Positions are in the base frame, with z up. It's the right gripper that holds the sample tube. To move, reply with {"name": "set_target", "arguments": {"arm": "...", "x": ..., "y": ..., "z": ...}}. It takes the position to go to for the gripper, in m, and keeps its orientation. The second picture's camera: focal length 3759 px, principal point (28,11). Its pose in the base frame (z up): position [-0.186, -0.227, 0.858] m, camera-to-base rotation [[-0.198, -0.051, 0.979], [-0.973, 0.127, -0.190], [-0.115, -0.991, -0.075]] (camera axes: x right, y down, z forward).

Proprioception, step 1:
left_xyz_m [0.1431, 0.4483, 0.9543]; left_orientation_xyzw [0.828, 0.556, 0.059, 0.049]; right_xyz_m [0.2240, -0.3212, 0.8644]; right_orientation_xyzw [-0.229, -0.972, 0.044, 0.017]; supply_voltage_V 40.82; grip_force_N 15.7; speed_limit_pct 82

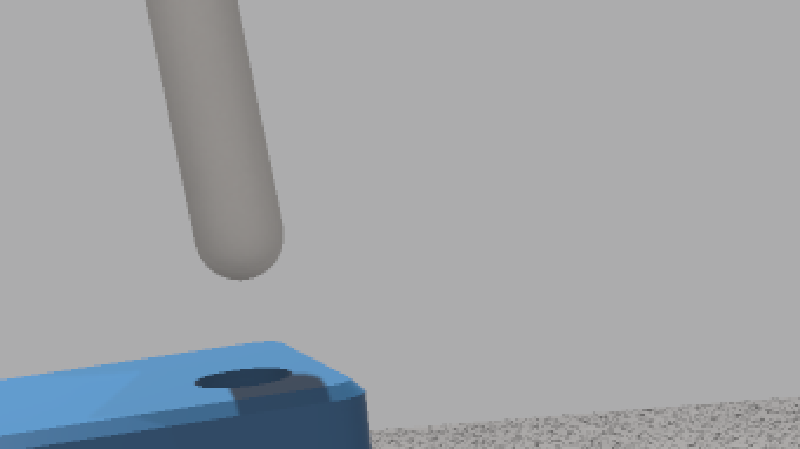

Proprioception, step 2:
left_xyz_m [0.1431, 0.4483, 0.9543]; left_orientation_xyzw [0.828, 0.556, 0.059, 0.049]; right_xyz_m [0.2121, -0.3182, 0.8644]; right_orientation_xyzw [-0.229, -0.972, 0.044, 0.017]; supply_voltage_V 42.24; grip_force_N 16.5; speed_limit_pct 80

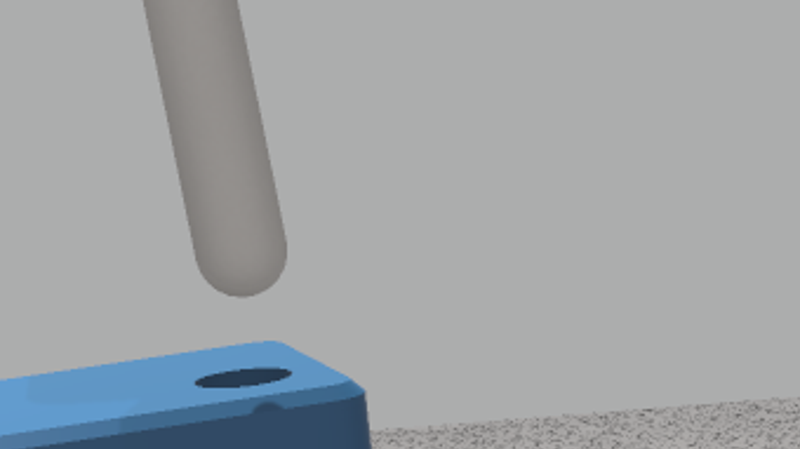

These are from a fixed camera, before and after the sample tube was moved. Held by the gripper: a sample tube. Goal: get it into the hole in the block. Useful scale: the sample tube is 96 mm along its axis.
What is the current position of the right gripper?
[0.2121, -0.3182, 0.8644]
